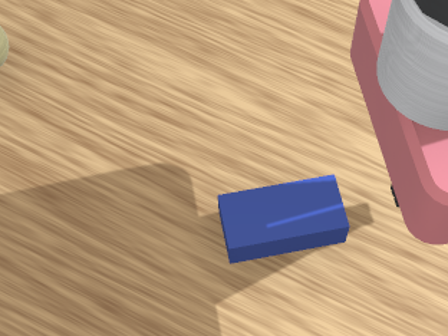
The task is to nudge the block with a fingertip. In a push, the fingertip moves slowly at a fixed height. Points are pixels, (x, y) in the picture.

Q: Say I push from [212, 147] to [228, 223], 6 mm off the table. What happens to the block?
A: It slides, and turns counterclockwise by about 25° (seen from above).
